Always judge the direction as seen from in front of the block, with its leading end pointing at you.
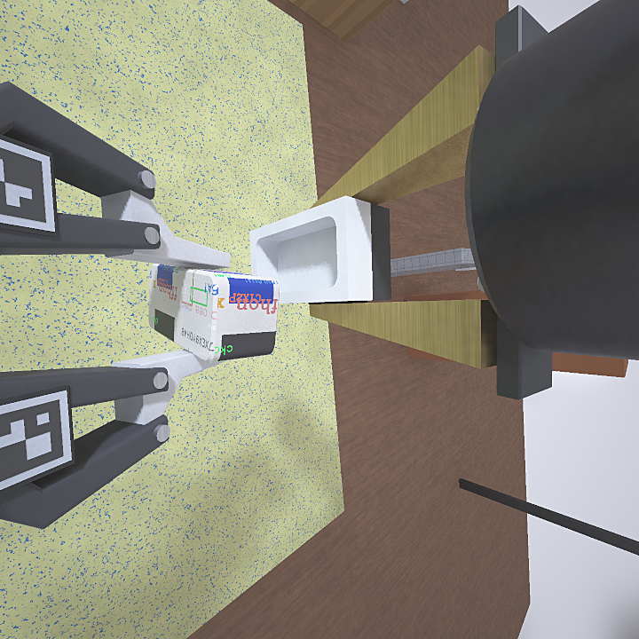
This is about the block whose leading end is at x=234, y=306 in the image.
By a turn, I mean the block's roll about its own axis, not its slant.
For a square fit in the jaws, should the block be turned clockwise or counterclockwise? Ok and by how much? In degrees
clockwise, 10 degrees

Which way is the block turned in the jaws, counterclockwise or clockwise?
counterclockwise
